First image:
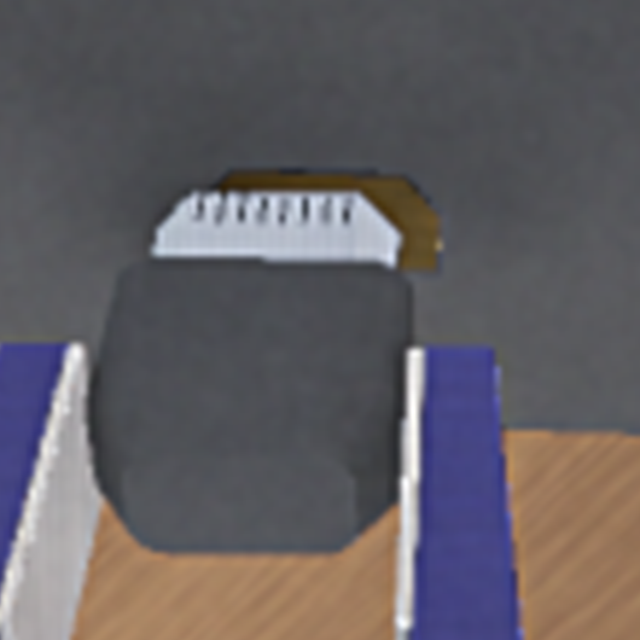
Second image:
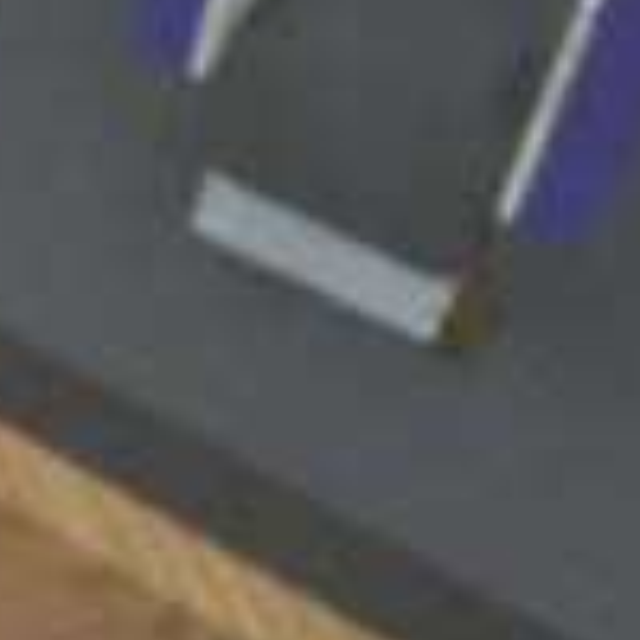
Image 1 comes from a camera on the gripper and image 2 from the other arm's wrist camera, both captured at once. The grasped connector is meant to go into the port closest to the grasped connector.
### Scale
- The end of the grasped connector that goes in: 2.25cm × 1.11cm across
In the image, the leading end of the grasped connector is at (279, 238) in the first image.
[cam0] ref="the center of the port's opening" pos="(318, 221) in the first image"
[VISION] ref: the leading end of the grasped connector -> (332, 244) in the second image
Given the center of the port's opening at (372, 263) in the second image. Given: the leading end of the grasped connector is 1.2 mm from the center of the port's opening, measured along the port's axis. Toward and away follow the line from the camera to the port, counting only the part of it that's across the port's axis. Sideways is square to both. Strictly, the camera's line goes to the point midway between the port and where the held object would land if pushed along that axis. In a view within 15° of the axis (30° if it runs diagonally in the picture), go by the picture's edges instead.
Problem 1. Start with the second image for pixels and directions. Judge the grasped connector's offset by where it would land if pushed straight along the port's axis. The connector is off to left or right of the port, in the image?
Left
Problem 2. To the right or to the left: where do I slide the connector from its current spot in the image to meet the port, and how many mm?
To the right, 3.8 mm
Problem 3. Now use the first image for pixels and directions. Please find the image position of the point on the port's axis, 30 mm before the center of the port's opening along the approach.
(288, 474)
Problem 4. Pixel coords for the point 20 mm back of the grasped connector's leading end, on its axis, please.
(255, 403)
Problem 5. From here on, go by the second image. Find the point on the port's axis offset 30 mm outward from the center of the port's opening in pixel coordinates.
(452, 39)
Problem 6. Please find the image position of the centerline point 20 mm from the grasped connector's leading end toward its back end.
(380, 101)
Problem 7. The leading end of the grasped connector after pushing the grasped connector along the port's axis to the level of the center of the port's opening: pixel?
(329, 252)
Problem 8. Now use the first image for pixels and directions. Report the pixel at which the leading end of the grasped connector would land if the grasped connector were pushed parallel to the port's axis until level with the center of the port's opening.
(280, 229)
